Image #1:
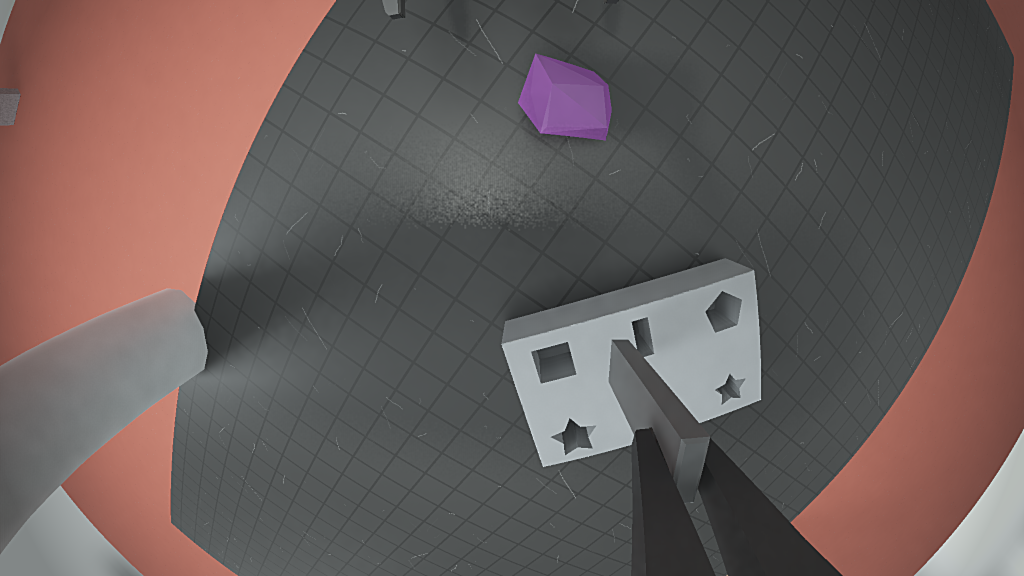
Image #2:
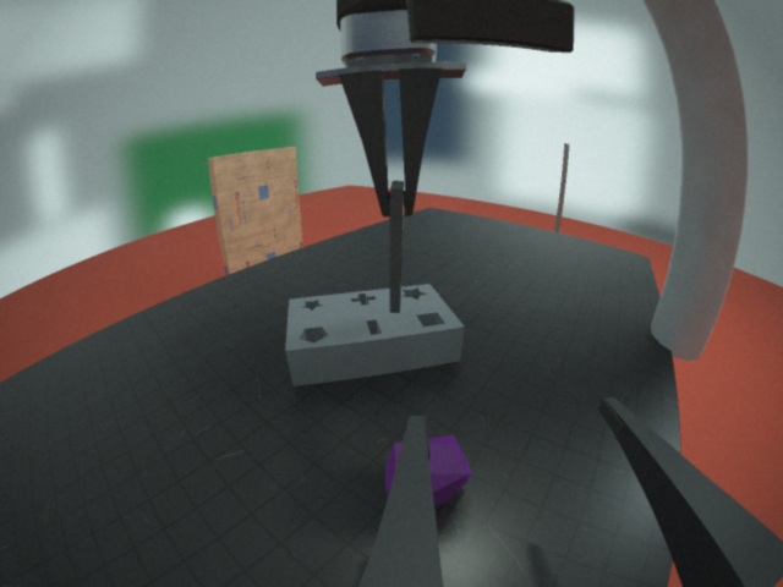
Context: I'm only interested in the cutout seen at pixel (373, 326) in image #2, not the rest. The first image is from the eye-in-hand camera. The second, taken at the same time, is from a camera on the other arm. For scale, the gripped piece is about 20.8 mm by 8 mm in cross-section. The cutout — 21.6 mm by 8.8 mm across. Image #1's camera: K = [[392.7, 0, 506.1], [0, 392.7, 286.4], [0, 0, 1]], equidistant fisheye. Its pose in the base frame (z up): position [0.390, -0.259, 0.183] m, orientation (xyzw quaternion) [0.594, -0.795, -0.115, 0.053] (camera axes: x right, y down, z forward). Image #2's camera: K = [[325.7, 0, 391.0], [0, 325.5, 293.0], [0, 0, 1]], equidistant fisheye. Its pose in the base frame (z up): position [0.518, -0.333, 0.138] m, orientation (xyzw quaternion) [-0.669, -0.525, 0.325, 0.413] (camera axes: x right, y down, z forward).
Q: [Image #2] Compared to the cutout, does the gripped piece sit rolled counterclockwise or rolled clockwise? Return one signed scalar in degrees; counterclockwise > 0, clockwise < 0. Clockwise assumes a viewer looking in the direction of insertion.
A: -17
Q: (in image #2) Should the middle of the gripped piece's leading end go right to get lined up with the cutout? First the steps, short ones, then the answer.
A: Tip at [395, 305], cutout at [373, 326]
Gap along the axis ≈ 17.5 mm
Pushed straight in, it lands at [395, 324]
Its miss has a component of 21.7 px right
Scale that way ≈ 1.25 px/mm
Offset = 21.7 / 1.25 = 17.4 mm
=> No
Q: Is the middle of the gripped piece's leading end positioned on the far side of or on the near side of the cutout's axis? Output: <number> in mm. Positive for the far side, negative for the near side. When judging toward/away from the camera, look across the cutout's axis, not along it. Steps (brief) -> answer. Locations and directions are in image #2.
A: Image #2: tip at [395, 305], cutout at [373, 326]
Image #1: tip at [617, 360], cutout at [643, 338]
Let g be the gap along the axis, d the offset away from image #2's camera, and s the offset to the right in image #2
s ≈ 17.3 mm
In image #2 it looks 15.9 mm out along the axis: 0.84 g + 0.54 d - 0.02 s = 15.9
In image #1 it looks -15.8 mm across the axis (right is positive): -0.57 d - 0.82 s = -15.8
Solving: g = 17.5 mm, d = 2.8 mm
=> 2.8
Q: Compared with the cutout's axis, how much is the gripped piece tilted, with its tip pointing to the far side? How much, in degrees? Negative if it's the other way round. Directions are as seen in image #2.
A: 7
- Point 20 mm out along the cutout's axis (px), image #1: [654, 353]
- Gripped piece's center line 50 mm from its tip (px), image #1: [645, 403]
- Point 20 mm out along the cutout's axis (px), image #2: [372, 304]
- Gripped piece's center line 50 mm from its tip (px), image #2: [396, 247]
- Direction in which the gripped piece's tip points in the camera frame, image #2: [-0.01, 0.84, 0.55]
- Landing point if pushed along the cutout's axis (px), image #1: [610, 345]
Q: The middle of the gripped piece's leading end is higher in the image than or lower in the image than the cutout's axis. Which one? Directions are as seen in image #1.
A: Lower
